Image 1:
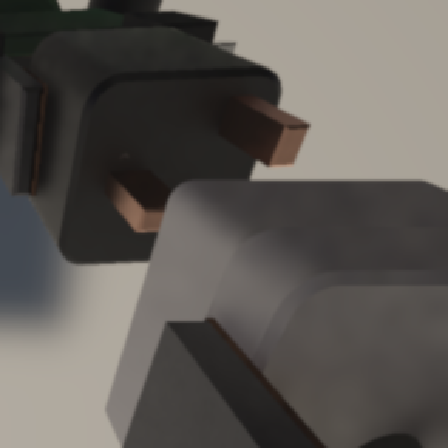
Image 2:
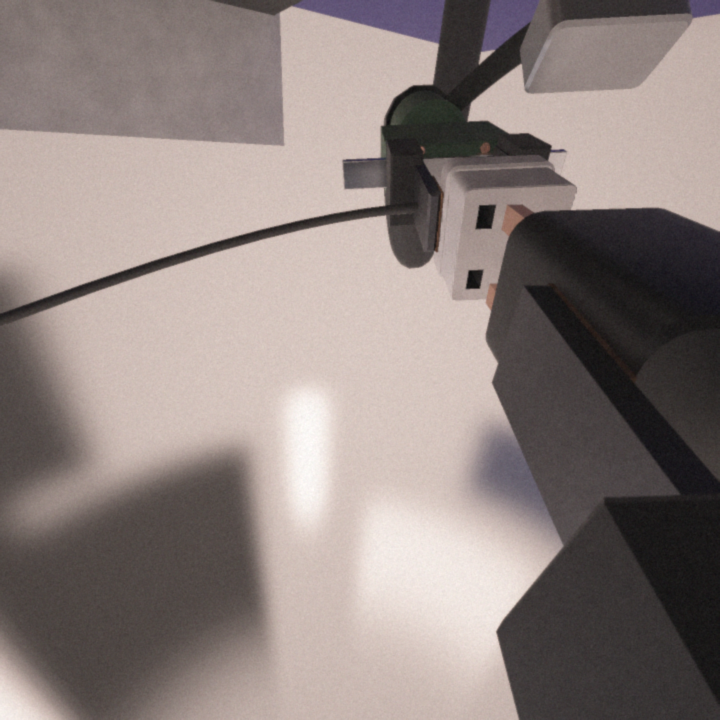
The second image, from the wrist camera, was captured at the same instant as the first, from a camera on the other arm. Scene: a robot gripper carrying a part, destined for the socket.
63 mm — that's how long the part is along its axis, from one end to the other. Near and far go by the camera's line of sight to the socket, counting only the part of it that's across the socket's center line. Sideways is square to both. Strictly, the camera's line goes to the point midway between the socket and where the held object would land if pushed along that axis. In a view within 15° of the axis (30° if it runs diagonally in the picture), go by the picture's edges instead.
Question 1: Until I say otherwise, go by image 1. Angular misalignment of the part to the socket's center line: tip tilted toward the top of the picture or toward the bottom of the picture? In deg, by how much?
down, 0.7°

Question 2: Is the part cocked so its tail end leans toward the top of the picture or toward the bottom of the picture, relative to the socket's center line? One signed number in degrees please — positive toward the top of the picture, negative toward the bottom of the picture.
0.7

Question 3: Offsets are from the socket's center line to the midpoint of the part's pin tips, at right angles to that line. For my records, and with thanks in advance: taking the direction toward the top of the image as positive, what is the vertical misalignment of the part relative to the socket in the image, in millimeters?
+6 mm

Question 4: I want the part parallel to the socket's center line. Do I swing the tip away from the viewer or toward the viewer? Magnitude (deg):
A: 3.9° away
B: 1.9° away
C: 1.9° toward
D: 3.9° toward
D

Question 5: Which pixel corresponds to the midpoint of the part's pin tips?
(207, 218)

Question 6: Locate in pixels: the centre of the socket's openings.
(244, 315)

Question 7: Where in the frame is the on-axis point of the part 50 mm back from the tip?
(111, 131)

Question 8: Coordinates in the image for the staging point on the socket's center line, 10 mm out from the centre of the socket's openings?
(216, 286)

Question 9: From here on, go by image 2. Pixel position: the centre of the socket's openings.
(508, 249)

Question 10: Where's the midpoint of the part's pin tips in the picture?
(535, 255)

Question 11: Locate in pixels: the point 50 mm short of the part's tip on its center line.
(657, 367)

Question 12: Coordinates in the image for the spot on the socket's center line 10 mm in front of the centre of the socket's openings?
(517, 262)

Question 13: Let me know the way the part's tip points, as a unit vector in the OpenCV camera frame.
[-0.05, -0.61, 0.79]

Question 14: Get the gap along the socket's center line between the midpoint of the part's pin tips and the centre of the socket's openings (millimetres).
21 mm

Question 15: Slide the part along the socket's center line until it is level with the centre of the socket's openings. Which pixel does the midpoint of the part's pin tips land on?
(511, 227)

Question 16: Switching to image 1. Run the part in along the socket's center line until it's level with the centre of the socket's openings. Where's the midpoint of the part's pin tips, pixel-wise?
(267, 270)
